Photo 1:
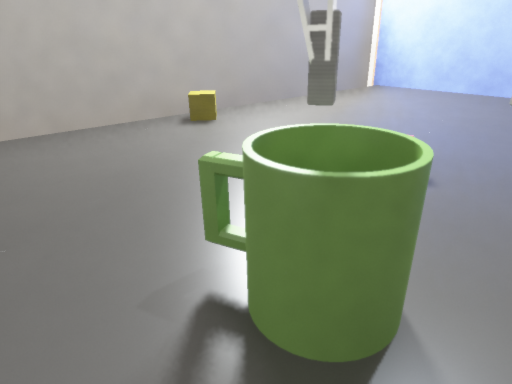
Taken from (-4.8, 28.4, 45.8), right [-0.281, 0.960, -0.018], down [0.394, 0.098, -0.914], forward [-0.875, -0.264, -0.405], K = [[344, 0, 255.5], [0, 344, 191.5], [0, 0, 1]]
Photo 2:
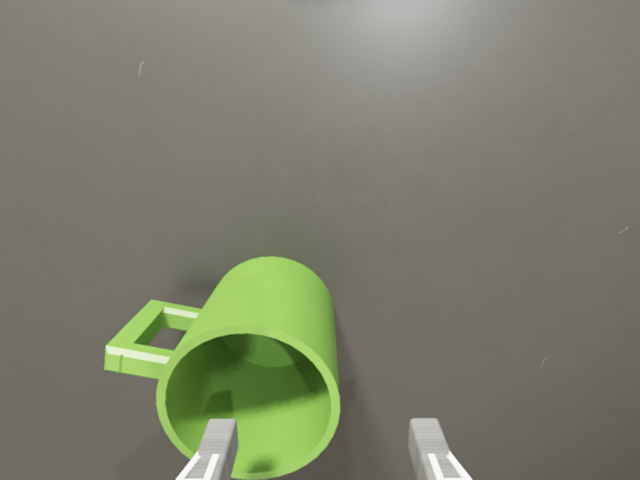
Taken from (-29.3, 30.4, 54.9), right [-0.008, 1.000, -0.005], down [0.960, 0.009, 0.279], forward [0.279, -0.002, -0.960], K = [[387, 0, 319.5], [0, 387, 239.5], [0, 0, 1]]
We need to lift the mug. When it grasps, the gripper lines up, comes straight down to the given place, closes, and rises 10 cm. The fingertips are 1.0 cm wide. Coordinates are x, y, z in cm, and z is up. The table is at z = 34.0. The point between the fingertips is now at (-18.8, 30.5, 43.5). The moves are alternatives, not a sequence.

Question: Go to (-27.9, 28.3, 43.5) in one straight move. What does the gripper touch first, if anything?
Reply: Nothing

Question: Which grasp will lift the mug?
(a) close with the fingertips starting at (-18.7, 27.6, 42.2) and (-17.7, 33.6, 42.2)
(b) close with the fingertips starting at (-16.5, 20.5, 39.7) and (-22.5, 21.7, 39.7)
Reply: (b)

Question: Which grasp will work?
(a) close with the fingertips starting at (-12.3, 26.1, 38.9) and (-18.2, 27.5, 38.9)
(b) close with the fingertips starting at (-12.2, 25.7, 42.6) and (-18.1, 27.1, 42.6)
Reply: (a)

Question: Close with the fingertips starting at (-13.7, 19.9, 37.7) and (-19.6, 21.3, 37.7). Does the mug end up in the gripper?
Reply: No.

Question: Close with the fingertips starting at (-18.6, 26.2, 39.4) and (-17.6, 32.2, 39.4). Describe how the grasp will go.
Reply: It's held firmly, and lifts cleanly.

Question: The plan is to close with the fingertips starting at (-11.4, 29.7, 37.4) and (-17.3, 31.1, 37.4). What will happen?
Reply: A finger hits the mug on the way in.

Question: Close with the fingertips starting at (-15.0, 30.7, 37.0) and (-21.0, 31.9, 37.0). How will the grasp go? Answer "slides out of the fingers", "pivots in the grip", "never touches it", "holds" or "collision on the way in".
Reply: slides out of the fingers
